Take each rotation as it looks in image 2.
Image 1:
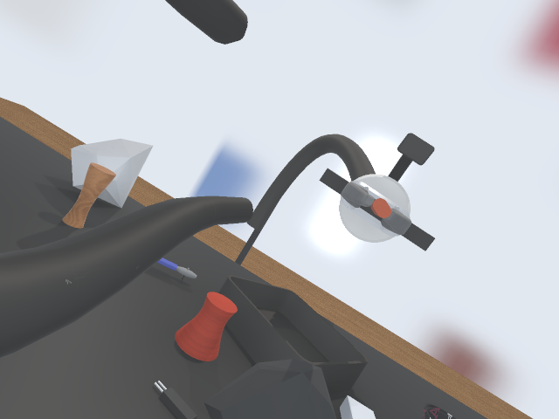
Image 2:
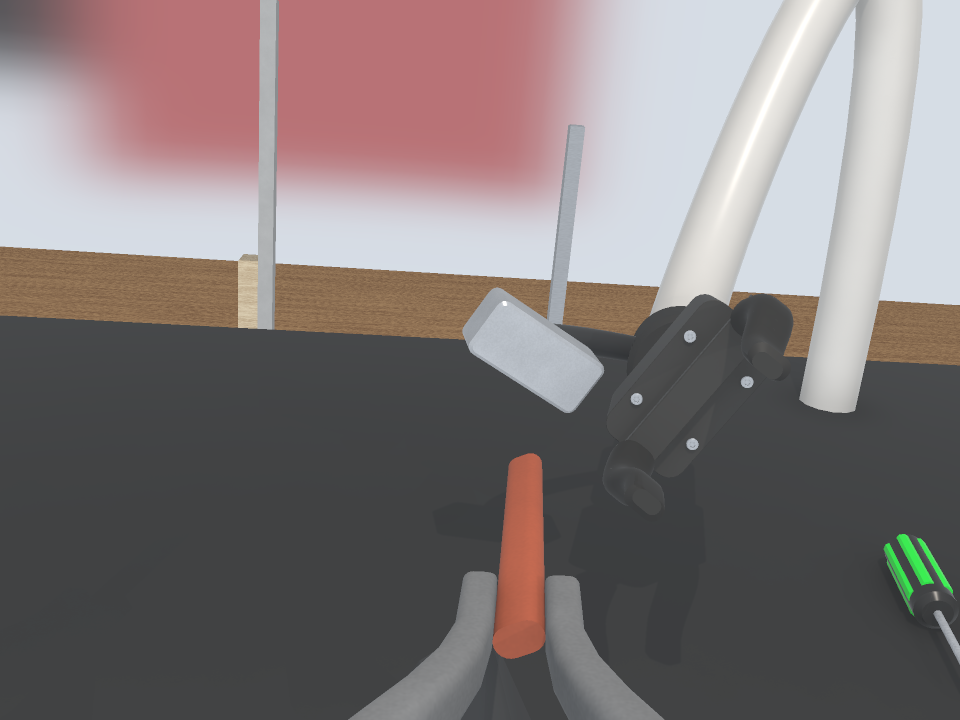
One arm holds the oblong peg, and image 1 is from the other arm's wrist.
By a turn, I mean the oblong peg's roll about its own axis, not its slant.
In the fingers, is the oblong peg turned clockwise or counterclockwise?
Counterclockwise
